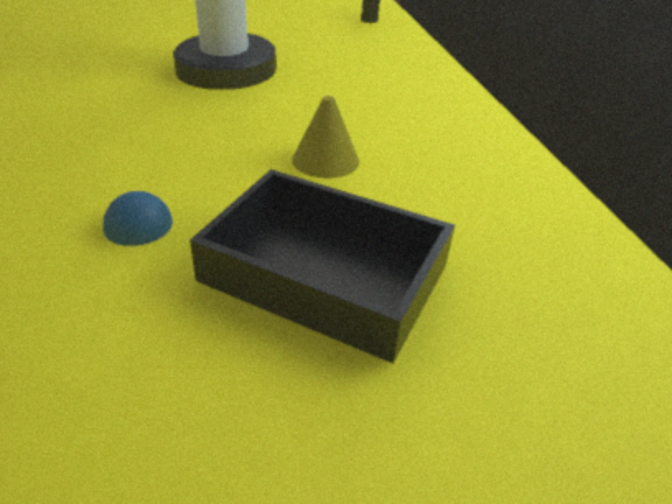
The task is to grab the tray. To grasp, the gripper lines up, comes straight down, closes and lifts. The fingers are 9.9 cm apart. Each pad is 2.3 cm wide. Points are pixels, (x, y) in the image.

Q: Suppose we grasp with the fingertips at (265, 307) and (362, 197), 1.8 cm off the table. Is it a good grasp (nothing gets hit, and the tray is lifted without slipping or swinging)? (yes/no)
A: yes
